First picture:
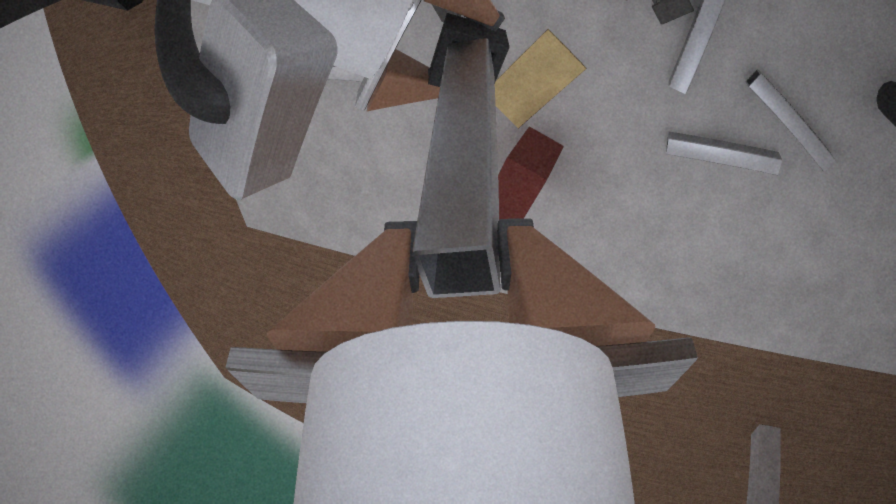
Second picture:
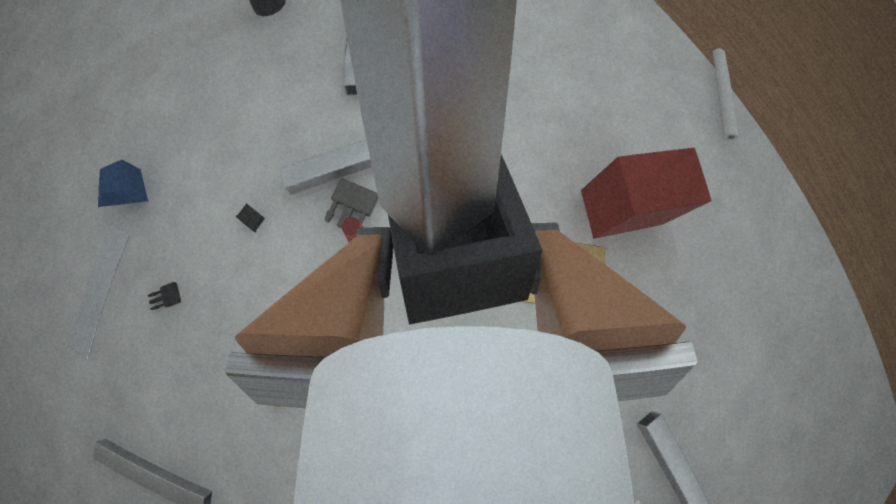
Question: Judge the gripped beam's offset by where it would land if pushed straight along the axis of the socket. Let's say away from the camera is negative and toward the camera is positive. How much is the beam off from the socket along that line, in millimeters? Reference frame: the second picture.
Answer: +0.7 mm
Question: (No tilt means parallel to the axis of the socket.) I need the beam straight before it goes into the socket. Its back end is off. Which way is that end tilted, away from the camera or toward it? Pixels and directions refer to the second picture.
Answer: Toward the camera.
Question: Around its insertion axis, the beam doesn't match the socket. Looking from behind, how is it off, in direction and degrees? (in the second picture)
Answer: Counter-clockwise by 28°
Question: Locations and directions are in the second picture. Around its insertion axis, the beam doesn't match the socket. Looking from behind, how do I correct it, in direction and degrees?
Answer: Clockwise by 28°
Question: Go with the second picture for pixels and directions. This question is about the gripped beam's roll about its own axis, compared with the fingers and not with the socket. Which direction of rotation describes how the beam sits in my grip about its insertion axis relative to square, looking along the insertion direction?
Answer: Counterclockwise
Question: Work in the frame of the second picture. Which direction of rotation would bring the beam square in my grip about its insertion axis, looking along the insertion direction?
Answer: Clockwise
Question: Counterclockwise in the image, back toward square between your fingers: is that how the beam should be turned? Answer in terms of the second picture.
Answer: No
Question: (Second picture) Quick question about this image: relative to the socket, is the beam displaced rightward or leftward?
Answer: It's displaced leftward.
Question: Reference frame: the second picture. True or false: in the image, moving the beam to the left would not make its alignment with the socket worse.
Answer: False
